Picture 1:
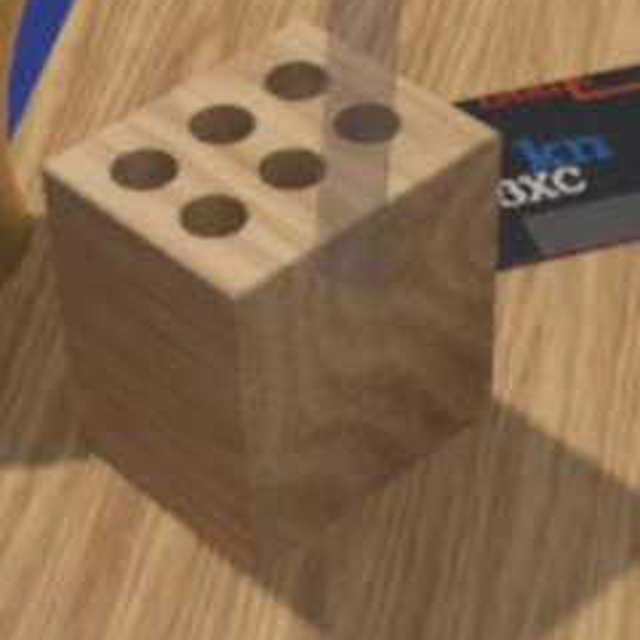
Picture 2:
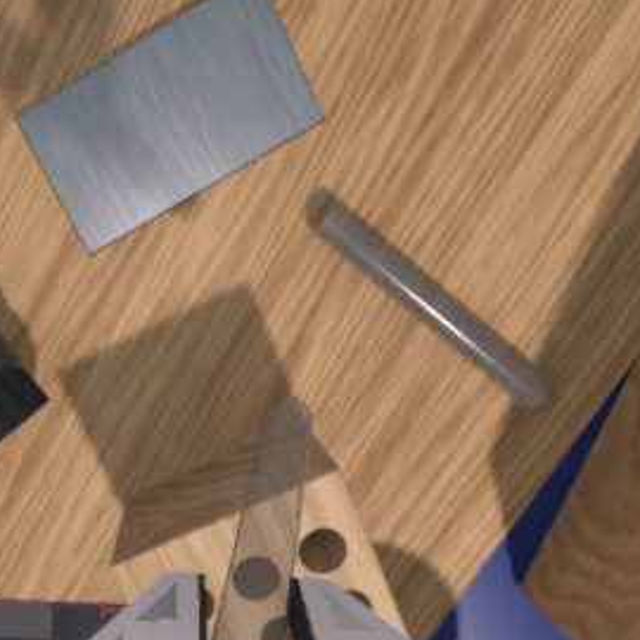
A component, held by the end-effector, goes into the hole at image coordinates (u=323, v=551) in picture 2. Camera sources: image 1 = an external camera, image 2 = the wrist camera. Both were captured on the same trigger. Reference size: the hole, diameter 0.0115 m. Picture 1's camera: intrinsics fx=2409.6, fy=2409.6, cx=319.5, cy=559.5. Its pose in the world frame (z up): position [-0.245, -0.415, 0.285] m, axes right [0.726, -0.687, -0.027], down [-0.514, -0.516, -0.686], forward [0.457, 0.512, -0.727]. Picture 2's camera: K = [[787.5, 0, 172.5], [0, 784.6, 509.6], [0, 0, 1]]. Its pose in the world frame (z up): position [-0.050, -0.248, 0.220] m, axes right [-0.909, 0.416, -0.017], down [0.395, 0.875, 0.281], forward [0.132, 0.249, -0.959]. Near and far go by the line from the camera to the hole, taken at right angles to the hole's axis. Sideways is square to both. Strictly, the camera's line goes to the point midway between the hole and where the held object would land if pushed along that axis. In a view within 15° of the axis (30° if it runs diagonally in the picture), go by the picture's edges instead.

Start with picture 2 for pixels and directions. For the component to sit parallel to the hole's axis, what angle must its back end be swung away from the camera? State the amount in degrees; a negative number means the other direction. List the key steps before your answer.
Tip at (288, 417)
50 mm back along its center line: (264, 554)
If it were straight, that would be at (330, 473)
The difference has a component of 44.7 px away from the camera
At about 6.15 px/mm, that's 44.7 / 6.15 = 7.3 mm
Its back end leans asin(7.3 / 50) = 8° that way, so its tip points toward the camera
=> -8
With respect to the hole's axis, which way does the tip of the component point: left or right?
right
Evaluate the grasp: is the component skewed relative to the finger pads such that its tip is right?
yes
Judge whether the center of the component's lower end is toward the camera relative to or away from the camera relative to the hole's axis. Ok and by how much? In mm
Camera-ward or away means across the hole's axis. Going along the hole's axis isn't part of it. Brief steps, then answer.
Picture 2: tip at (288, 417), hole at (323, 551)
Picture 1: tip at (347, 274), hole at (213, 216)
Let g be the gap along the axis, d the offset away from picture 2's camera, and s the offset to the right in picture 2
s ≈ 8.1 mm
In picture 2 it looks -28.4 mm out along the axis: 0.37 g + 0.93 d - 0.05 s = -28.4
In picture 1 it looks -9.9 mm out along the axis: 0.78 g + 0.44 d - 0.44 s = -9.9
Solving: g = 11.4 mm, d = -34.6 mm
=> toward, 34.6 mm
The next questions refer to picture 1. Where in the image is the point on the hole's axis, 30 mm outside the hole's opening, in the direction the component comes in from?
(202, 58)
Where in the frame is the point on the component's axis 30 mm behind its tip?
(360, 76)
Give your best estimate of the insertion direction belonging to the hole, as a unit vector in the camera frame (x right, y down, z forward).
[0.03, 0.69, 0.73]
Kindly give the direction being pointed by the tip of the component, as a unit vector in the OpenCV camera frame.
[-0.06, 0.88, 0.47]
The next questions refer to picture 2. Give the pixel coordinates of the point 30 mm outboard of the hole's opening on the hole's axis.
(347, 600)
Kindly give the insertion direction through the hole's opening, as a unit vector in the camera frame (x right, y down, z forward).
[0.02, -0.28, 0.96]
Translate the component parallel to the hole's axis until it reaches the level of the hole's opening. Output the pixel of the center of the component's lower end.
(282, 409)
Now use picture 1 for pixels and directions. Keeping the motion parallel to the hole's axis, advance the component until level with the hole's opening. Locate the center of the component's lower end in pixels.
(348, 332)
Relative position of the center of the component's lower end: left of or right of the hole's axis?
right
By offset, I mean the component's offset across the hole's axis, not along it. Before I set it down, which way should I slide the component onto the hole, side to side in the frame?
Left
